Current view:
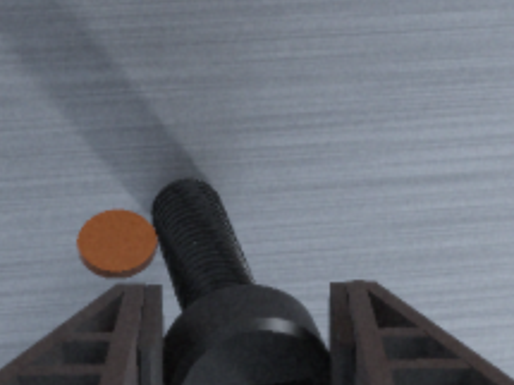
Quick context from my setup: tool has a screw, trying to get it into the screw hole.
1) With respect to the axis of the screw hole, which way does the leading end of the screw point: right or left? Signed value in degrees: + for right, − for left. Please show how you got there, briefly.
Leading end at [185, 209]
30 mm back along its center line: [239, 353]
If it were straight, that would be at [204, 361]
The difference has a component of 35.1 px right
At about 10.78 px/mm, that's 35.1 / 10.78 = 3.3 mm
Its back end leans asin(3.3 / 30) = 6° that way, so its leading end points left
Final answer: -6
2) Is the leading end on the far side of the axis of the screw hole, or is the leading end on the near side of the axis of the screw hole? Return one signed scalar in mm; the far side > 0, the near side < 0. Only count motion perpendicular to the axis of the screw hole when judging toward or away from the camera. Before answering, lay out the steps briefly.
Leading end at [185, 209], screw hole at [117, 244]
Gap along the axis ≈ 0.5 mm
Pushed straight in, it lands at [185, 206]
Its miss has a component of 32.0 px to the near side
Scale that way ≈ 7.94 px/mm
Offset = 32.0 / 7.94 = 4.0 mm
Final answer: -4.0
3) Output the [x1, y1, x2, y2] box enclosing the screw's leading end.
[150, 177, 220, 240]
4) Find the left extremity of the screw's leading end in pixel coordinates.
[150, 213]
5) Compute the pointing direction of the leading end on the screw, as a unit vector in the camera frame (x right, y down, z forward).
[-0.26, -0.43, 0.86]
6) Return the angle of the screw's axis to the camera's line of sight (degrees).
29°
